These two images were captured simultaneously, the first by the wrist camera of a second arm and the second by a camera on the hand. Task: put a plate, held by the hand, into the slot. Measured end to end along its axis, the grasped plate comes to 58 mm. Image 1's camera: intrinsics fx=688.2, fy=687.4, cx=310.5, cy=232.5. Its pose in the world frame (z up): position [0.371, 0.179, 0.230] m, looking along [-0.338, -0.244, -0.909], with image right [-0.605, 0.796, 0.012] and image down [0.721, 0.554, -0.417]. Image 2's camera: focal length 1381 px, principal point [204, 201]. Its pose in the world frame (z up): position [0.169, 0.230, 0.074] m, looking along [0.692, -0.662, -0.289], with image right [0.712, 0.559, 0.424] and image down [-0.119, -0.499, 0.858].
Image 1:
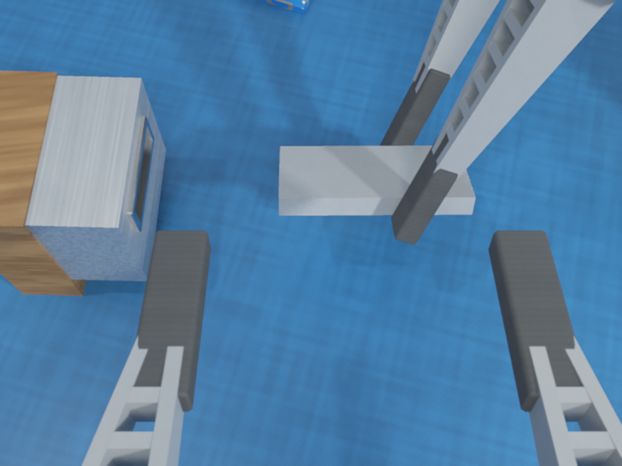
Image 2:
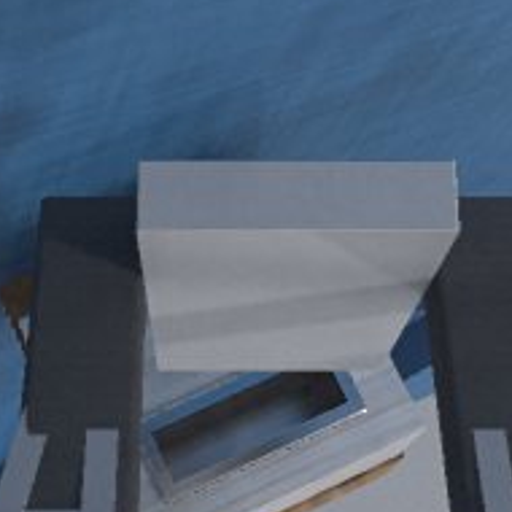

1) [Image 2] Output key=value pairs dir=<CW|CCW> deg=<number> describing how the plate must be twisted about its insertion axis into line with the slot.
dir=CCW deg=25

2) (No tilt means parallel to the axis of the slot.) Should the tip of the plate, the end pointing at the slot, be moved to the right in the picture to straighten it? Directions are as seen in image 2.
No

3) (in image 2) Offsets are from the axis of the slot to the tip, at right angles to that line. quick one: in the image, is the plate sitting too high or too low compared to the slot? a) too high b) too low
a
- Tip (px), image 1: [279, 179]
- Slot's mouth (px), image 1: [144, 173]
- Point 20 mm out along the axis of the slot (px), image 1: [208, 175]
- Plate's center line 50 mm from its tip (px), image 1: [440, 178]
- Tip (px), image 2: [268, 345]
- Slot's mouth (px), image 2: [250, 416]
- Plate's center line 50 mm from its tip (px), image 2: [291, 223]
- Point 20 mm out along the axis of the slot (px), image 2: [259, 390]
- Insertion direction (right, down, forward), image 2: [-0.04, 0.33, 0.94]
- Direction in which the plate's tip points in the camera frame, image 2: [0.00, 0.32, 0.95]
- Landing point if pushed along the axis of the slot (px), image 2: [246, 409]
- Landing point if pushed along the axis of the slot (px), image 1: [145, 176]
